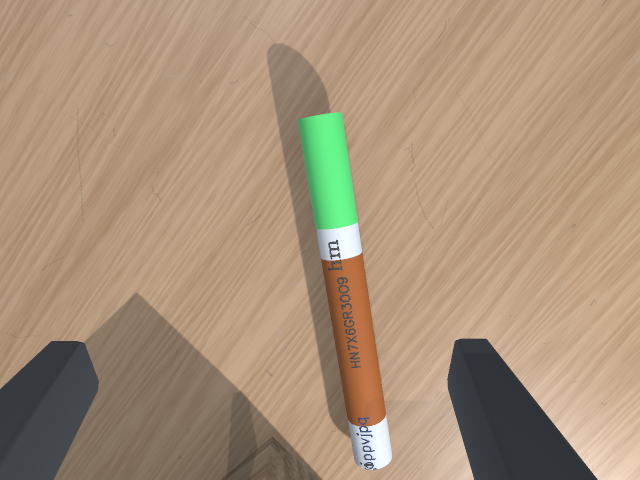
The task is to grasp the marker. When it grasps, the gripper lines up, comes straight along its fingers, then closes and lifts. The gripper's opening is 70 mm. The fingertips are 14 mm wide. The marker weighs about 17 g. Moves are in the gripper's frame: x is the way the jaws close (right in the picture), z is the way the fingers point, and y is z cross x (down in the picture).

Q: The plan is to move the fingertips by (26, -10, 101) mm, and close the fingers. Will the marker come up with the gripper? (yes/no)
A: yes
